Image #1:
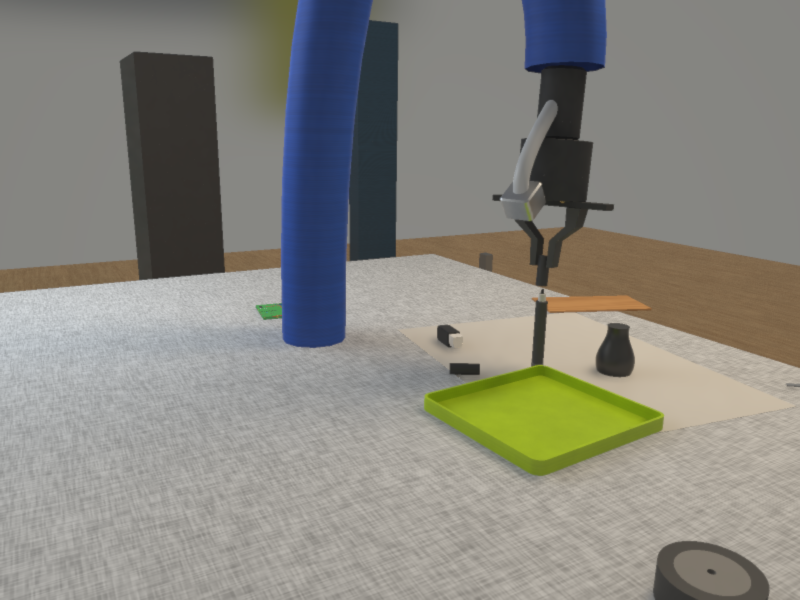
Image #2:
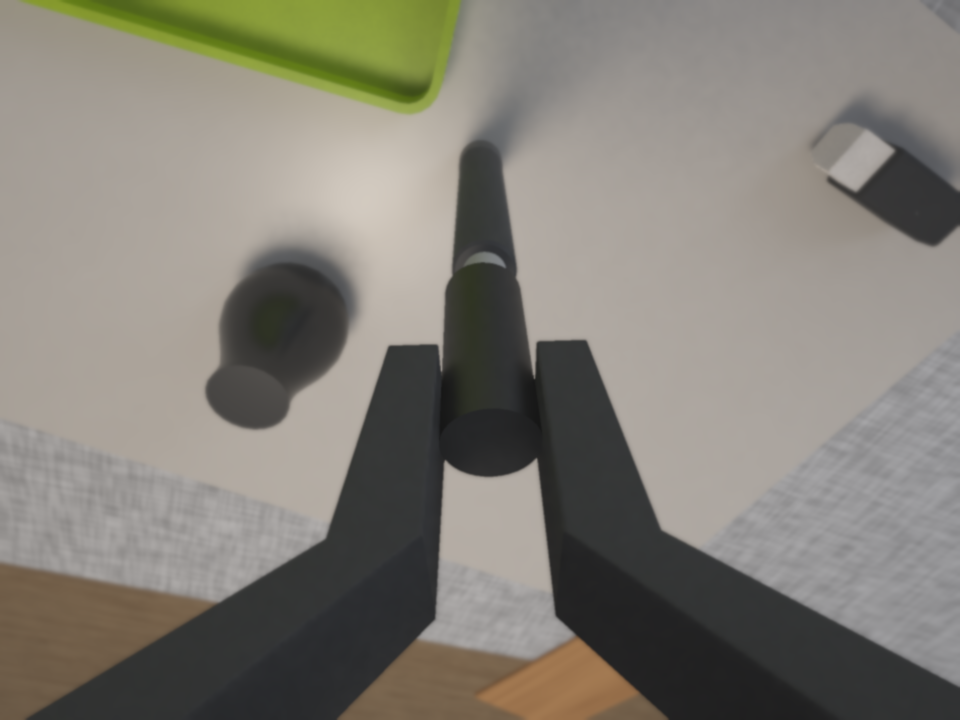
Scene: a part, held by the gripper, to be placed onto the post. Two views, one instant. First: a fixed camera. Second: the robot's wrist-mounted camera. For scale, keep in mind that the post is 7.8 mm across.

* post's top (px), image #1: (542, 289)
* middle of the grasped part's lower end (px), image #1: (541, 285)
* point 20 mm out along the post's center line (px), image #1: (544, 269)
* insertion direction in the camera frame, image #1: [-0.01, 0.97, 0.25]
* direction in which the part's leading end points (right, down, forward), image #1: [-0.07, 0.98, 0.16]
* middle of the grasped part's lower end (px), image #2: (482, 294)
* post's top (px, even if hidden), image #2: (485, 304)
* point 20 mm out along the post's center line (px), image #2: (488, 378)
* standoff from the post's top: 4.2 mm
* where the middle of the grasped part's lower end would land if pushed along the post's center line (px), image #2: (482, 281)
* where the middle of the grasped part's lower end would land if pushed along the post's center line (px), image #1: (541, 289)

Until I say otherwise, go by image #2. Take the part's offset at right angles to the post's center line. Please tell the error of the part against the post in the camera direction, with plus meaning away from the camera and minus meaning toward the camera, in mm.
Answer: -4.2 mm

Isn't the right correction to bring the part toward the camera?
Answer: No

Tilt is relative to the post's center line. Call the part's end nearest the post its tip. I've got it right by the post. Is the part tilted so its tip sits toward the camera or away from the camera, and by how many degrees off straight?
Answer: Tip toward the camera, 6°

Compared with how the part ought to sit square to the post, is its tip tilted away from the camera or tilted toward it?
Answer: Toward it

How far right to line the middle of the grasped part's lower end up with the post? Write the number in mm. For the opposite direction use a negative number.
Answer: 0.4

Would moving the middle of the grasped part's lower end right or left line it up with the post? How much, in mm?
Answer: right, 0.4 mm
